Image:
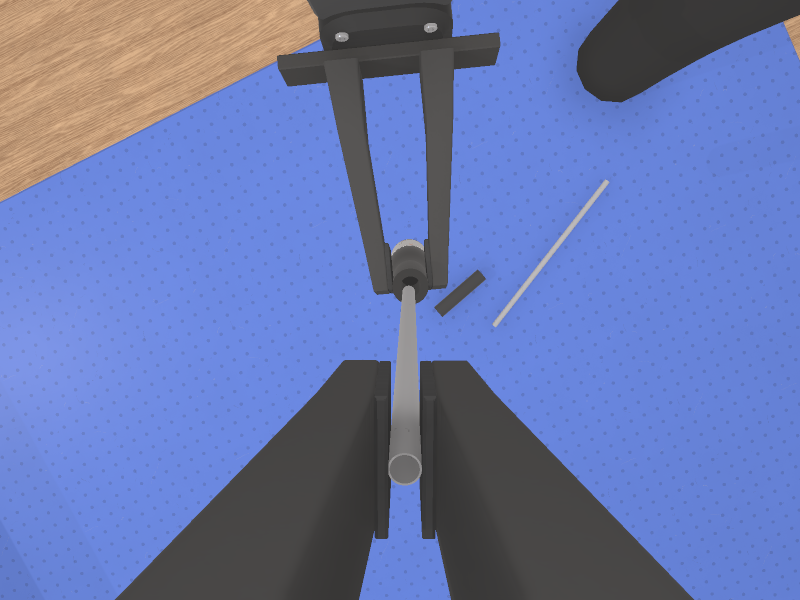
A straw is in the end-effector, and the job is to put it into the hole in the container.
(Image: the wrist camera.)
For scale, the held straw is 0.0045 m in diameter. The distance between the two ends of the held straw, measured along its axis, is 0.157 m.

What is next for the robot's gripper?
It's lined up and straight, so push it straight in.
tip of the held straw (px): (408, 291)
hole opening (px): (410, 286)
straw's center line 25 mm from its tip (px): (408, 303)
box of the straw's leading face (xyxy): [402, 285, 414, 297]
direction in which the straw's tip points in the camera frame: [0.02, -0.16, 0.99]
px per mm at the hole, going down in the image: 2.6
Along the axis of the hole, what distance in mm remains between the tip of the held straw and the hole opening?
Unclear from nearly end-on: about 0 to 23 mm. A side view would help.
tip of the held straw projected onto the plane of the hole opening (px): (408, 287)
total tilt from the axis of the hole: 0°
